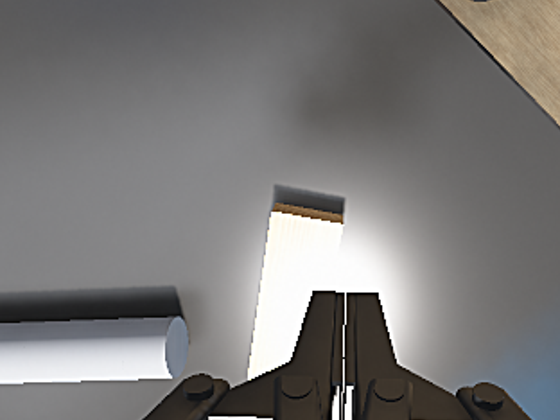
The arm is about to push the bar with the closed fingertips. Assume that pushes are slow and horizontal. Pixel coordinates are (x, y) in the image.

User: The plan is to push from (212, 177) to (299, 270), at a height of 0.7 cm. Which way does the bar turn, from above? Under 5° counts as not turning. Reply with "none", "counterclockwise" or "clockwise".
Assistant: clockwise
